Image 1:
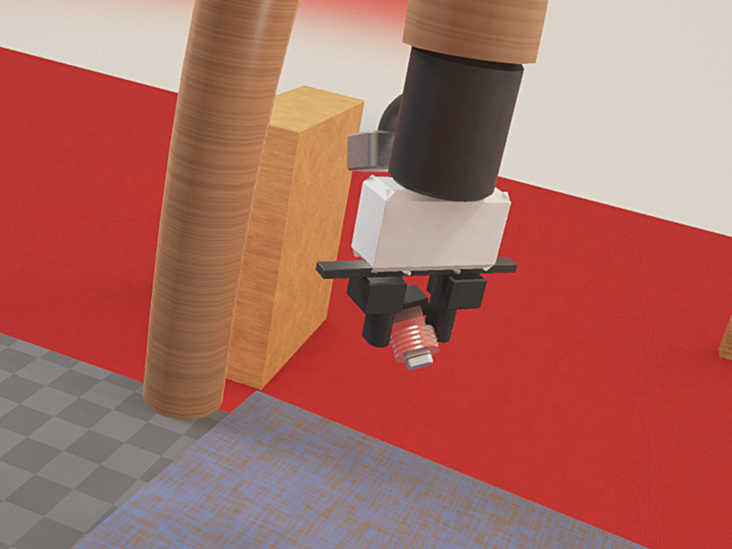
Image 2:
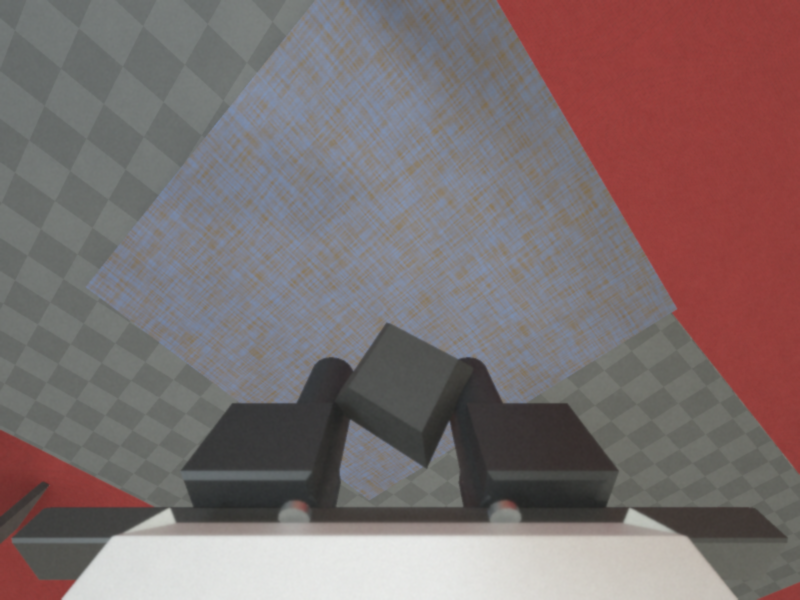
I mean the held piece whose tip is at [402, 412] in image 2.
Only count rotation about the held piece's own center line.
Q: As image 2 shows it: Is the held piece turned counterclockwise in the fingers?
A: no
